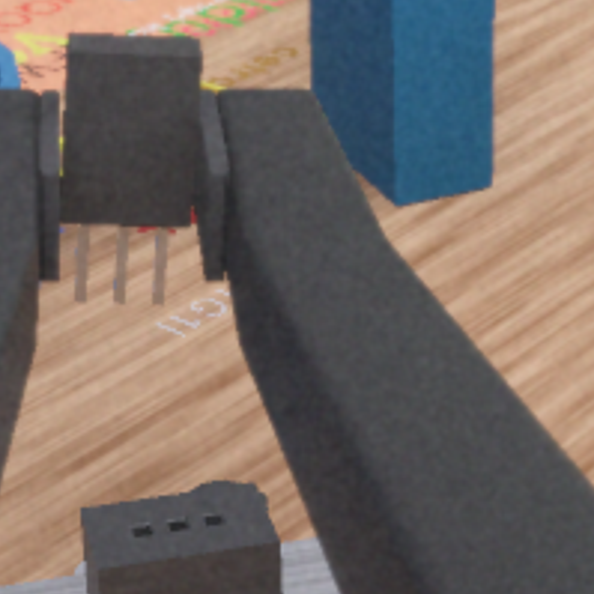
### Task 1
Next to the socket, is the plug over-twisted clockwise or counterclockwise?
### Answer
clockwise
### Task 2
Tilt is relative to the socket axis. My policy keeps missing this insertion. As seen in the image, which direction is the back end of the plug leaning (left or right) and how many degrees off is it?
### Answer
Right, 7 degrees
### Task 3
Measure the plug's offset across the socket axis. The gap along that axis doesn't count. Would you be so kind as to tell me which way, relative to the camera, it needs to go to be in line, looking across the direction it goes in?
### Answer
Away from the camera
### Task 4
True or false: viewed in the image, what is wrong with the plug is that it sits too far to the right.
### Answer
False
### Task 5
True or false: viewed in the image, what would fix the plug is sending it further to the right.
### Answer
True
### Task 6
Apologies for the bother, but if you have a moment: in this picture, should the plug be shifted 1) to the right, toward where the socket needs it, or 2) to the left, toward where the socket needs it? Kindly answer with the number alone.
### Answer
1
